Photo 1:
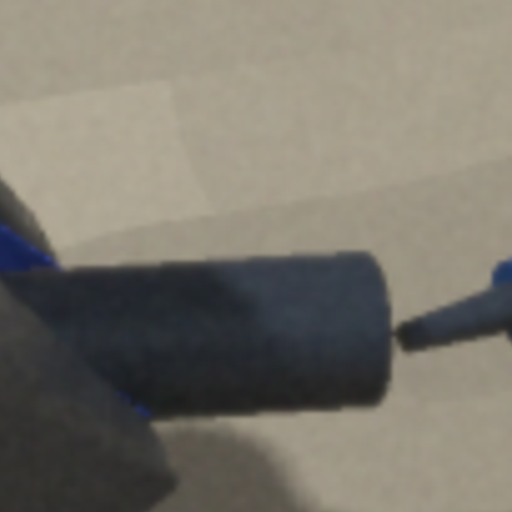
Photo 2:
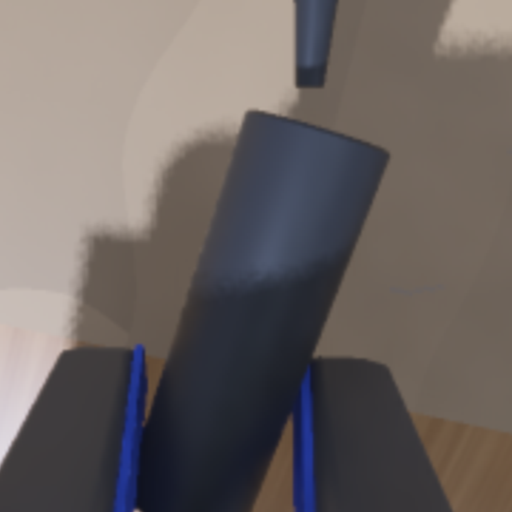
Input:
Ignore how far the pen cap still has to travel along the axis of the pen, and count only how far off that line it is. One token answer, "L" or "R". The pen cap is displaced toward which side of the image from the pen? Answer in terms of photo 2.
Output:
R
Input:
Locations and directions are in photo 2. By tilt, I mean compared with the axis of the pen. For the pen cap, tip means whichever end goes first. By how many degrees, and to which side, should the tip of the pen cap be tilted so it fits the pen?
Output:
16° to the left
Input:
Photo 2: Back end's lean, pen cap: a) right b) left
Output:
b
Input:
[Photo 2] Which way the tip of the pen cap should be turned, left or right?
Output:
It should be turned to the left.
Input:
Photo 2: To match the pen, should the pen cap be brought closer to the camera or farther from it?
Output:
Farther
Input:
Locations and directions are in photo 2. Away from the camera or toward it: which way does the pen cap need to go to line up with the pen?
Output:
away
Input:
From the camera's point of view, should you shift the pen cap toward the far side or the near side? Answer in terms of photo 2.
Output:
The far side
